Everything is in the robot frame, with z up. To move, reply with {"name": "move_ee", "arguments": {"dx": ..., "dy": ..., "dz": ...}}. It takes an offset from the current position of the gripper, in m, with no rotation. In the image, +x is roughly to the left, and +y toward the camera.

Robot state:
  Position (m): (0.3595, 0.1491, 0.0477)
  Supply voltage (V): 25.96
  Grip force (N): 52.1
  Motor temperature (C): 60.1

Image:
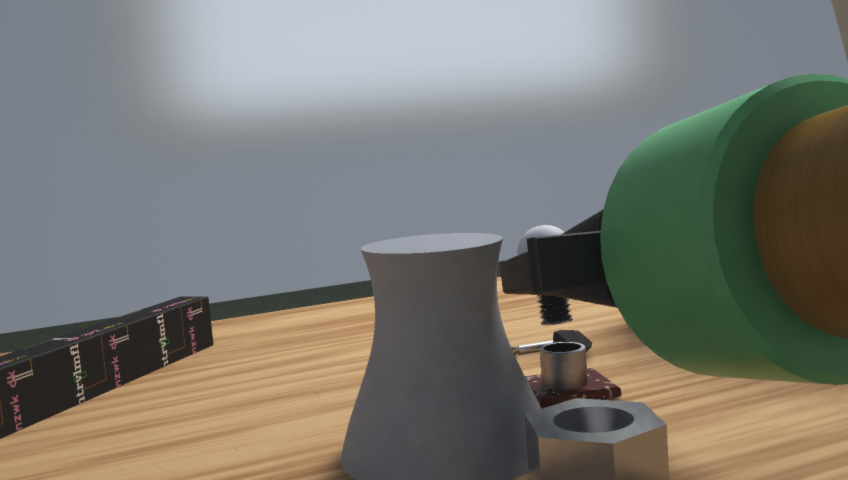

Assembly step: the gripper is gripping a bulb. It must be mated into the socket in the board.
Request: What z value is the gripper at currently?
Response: 0.0477 m
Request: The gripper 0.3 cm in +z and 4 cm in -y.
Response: {"name": "move_ee", "arguments": {"dx": 0.0000, "dy": -0.0400, "dz": 0.0030}}
